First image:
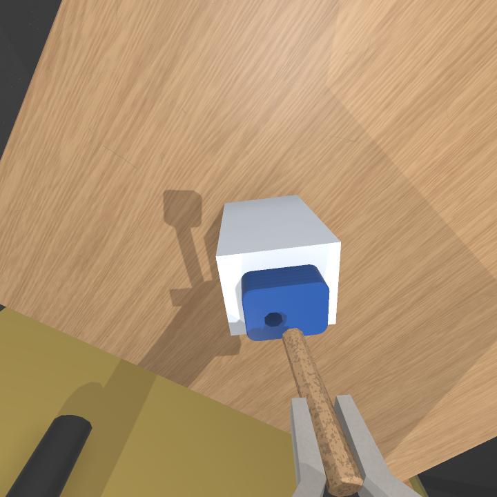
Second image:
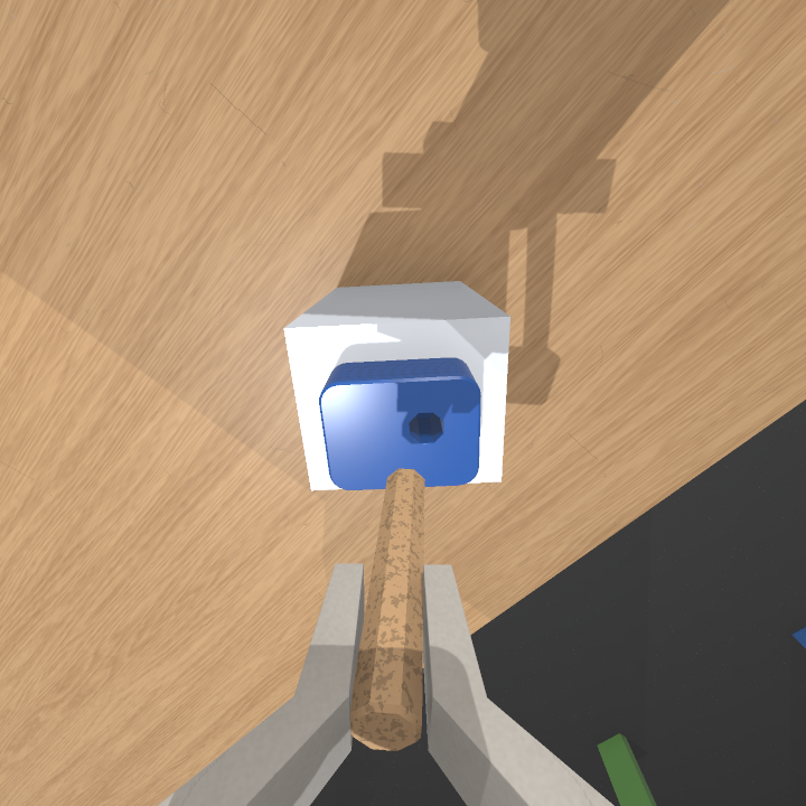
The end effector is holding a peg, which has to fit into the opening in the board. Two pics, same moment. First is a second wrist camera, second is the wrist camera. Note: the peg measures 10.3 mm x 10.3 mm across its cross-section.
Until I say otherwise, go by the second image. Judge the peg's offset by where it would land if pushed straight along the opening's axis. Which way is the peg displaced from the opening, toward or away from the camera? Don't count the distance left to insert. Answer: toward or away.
away
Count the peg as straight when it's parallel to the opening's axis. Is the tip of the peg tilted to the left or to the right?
The tip is tilted to the right.
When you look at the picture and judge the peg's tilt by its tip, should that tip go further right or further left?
The tip should go further left.
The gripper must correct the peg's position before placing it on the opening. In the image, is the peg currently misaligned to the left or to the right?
To the left
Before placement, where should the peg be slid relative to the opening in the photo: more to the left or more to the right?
It should be slid more to the right.
